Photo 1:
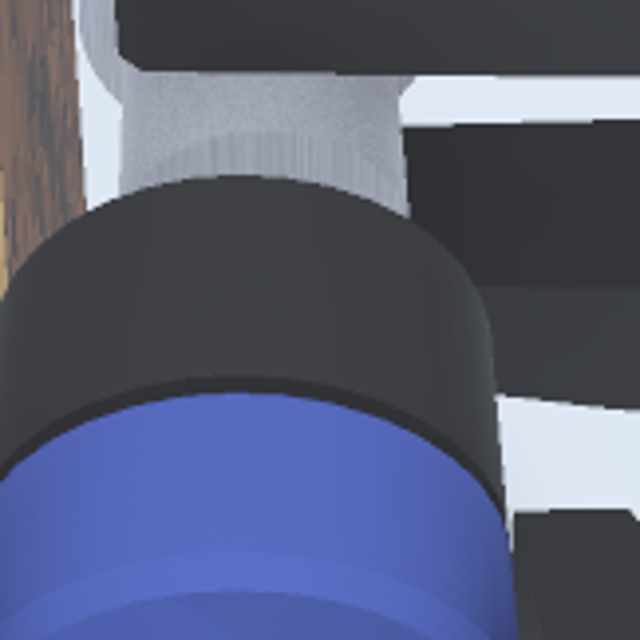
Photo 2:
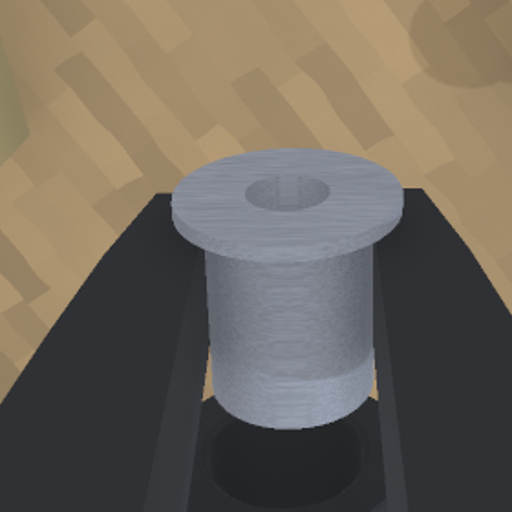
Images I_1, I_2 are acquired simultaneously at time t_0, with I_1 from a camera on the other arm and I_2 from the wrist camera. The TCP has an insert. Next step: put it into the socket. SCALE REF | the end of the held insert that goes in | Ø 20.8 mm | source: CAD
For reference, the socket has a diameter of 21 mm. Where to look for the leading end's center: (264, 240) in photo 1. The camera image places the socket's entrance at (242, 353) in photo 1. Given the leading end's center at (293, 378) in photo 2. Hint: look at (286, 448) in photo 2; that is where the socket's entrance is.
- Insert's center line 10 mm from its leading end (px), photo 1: (261, 144)
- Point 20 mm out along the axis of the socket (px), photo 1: (244, 150)
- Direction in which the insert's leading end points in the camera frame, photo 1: [0.03, 0.69, -0.72]
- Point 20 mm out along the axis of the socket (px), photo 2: (282, 319)
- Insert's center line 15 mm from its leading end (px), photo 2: (290, 275)
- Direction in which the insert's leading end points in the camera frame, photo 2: [0.01, 0.95, 0.32]
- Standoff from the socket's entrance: 12.0 mm
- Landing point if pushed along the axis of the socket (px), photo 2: (295, 455)
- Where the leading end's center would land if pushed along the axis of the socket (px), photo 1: (263, 366)
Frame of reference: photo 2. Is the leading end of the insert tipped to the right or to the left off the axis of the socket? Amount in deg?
0°
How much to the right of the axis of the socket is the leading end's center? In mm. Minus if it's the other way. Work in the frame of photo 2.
+1.2
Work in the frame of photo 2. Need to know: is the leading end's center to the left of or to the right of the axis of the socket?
Right
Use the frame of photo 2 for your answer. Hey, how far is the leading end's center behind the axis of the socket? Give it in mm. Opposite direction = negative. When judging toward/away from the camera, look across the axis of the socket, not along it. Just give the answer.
-1.4
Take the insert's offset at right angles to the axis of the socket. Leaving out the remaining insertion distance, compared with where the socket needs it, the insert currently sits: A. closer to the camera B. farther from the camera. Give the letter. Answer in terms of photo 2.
A
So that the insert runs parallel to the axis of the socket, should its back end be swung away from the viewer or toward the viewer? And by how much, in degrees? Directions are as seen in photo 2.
1° toward
